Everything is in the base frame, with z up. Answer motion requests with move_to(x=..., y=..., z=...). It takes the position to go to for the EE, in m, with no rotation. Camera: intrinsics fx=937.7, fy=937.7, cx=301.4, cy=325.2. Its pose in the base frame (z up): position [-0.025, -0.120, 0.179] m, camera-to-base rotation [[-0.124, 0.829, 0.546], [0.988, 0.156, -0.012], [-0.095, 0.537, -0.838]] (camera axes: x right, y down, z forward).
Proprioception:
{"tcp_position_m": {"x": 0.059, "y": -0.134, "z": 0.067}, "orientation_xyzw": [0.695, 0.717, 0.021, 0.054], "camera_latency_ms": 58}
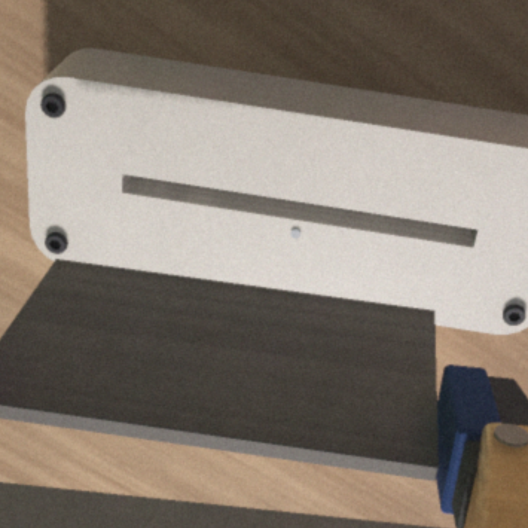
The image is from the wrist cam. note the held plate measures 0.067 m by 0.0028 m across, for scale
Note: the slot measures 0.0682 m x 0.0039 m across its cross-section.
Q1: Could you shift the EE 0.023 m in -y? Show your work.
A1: Now at {"x": 0.059, "y": -0.134, "z": 0.067}
Move by {"x": 0.000, "y": -0.023, "z": 0.000}
x: 0.059 + 0.000 = 0.059
y: -0.134 - 0.023 = -0.157
z: 0.067 + 0.000 = 0.067
Answer: move_to(x=0.059, y=-0.157, z=0.067)
